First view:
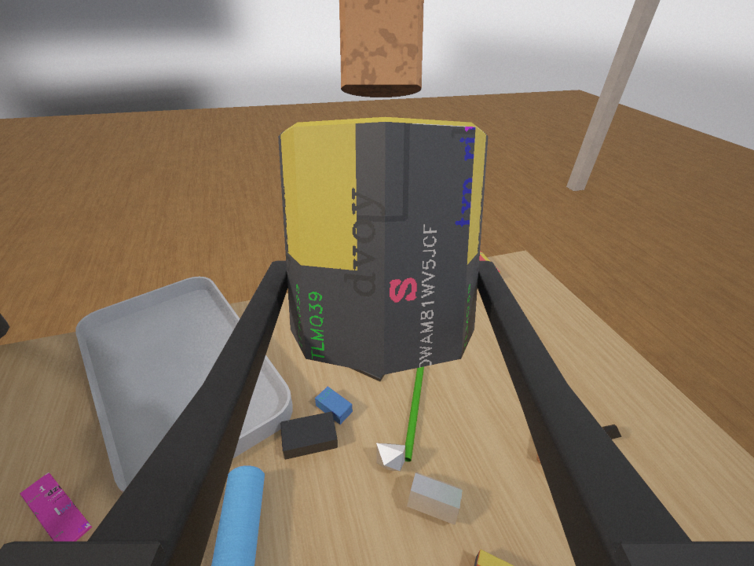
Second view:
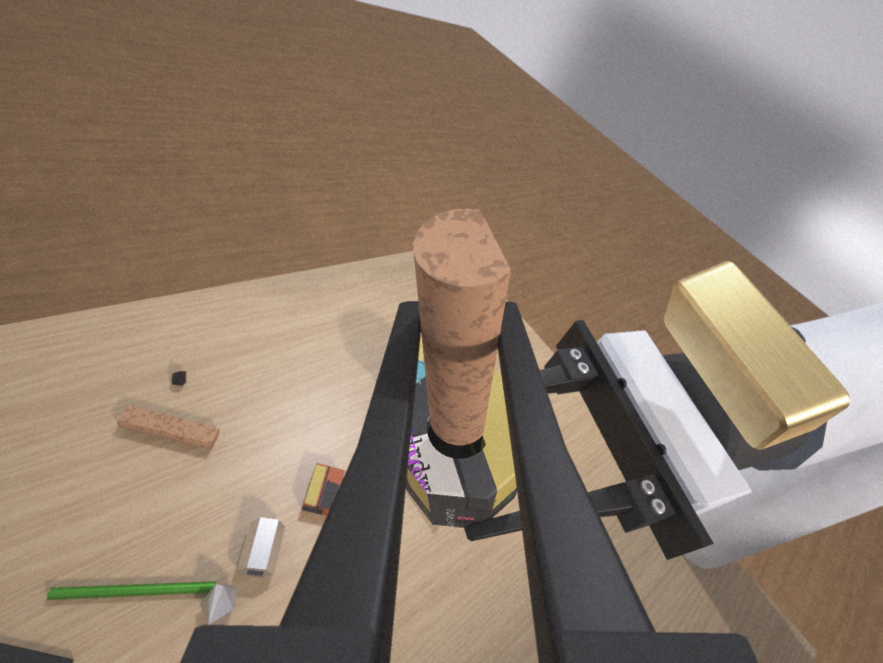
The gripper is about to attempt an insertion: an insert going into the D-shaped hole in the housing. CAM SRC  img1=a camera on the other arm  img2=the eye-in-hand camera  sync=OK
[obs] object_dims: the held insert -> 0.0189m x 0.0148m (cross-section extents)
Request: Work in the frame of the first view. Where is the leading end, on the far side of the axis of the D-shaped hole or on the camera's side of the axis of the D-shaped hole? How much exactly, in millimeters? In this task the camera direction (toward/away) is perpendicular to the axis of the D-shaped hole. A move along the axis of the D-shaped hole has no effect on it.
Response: 0.0 mm
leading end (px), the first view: x=381, y=89
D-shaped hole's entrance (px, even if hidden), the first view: x=381, y=133
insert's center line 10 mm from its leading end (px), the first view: x=381, y=41
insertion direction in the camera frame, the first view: [0.00, 0.96, 0.26]
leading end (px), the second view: x=459, y=416
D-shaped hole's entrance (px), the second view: x=458, y=427
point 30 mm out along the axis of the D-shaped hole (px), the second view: x=460, y=386
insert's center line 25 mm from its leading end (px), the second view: x=460, y=380
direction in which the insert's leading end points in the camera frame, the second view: [0.02, 0.55, 0.83]
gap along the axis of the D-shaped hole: 9.6 mm
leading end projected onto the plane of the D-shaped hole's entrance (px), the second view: x=458, y=427
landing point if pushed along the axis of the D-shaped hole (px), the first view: x=381, y=133
